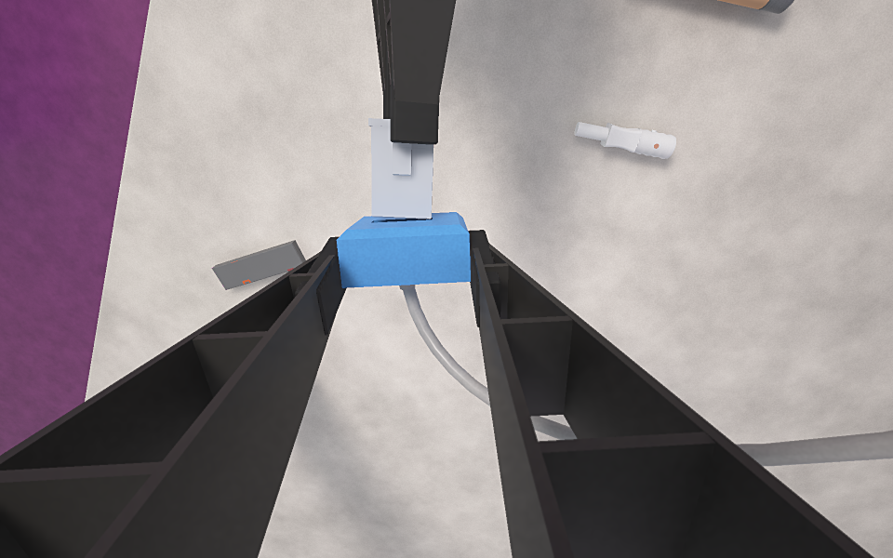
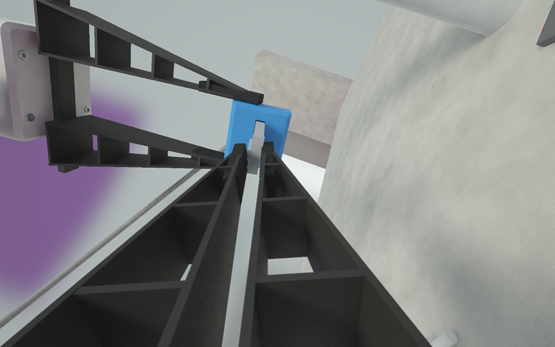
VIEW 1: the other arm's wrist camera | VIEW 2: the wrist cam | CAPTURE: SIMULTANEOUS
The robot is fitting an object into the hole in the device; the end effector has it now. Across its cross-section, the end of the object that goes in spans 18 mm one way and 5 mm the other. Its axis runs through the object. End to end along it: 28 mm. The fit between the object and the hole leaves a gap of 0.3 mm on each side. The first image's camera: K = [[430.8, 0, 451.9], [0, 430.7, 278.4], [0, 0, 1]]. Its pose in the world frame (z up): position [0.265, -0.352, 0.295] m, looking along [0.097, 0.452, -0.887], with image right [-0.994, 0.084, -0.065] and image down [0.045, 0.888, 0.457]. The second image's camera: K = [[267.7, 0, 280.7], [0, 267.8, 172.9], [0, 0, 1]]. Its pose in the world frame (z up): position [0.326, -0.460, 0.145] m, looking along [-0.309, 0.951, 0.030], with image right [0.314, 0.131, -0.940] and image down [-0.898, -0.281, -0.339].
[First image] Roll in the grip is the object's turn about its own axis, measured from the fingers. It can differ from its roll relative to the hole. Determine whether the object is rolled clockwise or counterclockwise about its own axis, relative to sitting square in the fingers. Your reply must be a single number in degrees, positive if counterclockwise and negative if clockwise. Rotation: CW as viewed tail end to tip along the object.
-15.4
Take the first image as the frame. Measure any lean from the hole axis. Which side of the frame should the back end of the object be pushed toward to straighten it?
Left
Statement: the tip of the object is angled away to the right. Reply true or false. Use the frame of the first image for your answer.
false
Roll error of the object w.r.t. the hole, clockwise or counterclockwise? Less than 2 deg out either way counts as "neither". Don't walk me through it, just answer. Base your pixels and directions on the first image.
neither
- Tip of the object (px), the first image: [402, 217]
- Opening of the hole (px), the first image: [402, 220]
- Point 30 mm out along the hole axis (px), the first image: [394, 117]
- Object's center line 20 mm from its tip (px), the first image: [403, 149]
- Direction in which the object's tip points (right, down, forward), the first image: [-0.05, 0.96, 0.26]
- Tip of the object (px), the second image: [257, 136]
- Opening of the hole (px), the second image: [257, 136]
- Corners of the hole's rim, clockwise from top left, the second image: [255, 119], [265, 121], [259, 152], [250, 150]
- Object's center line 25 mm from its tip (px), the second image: [255, 153]
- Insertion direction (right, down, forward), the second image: [-0.05, -0.37, 0.93]
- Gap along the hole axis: 1 mm
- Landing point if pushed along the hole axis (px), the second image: [257, 136]
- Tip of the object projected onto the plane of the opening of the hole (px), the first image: [402, 220]
